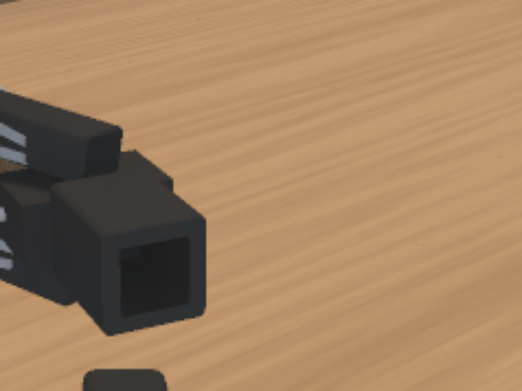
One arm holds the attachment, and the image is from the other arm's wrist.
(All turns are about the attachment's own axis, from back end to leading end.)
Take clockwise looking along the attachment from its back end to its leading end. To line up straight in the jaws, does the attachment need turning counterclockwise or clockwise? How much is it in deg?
10° counterclockwise

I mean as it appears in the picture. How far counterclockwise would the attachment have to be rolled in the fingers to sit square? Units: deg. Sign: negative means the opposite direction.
-10

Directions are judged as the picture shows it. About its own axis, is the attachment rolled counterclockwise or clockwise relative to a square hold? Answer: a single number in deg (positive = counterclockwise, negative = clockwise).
10

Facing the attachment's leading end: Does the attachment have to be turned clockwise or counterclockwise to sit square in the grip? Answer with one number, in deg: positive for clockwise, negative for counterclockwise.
10
